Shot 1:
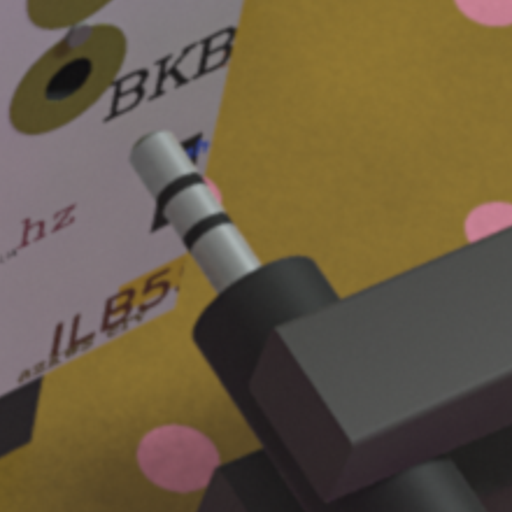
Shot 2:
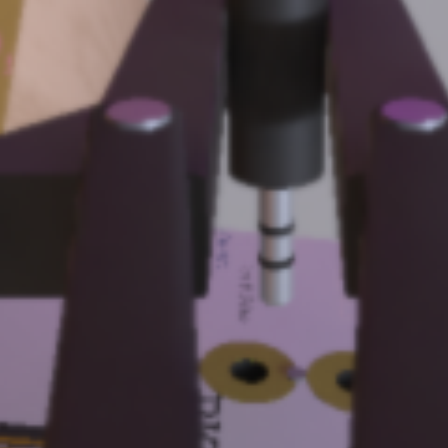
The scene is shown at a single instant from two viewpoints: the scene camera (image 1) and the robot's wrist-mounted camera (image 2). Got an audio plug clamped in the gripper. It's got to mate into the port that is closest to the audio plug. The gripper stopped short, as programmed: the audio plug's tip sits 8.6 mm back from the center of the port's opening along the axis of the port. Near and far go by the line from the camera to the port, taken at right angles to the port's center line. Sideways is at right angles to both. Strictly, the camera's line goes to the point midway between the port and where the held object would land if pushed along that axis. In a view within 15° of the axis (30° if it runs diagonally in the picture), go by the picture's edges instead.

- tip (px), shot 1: x=147, y=142
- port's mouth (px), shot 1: x=68, y=79
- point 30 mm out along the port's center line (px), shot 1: x=339, y=374
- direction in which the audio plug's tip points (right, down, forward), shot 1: [-0.46, -0.75, 0.47]
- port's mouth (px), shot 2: x=249, y=371
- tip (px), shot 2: x=276, y=300
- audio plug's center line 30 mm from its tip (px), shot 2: x=276, y=13
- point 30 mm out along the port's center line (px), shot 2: x=281, y=105
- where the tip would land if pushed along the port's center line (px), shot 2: x=266, y=373
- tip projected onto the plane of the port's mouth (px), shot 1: x=72, y=61
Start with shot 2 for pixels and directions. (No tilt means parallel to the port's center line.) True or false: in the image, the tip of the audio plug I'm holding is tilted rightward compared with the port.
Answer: True
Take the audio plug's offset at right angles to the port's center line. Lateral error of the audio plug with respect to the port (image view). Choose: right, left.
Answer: Right
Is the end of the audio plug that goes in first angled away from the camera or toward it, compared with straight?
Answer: toward
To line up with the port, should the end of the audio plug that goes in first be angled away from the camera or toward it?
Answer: away
